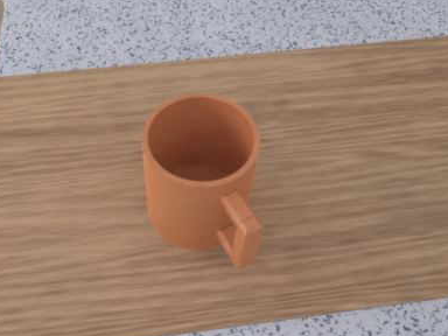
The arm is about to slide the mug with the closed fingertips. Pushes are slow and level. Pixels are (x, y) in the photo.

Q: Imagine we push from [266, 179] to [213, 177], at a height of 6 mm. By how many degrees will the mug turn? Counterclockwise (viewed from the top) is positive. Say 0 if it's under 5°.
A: 34
